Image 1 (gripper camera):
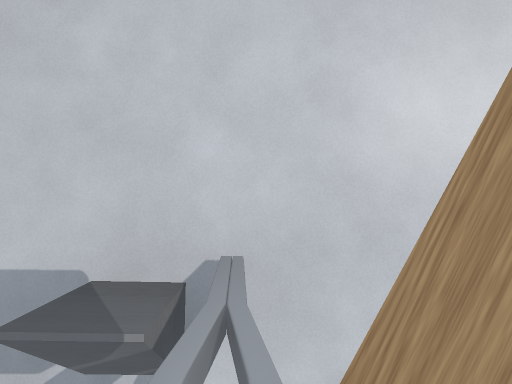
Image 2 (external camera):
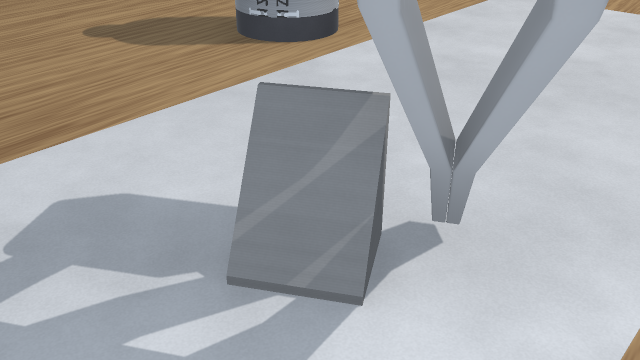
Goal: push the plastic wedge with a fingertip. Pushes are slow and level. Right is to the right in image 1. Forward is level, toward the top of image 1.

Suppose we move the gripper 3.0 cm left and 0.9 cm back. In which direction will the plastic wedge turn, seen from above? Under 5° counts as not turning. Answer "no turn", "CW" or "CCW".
CCW
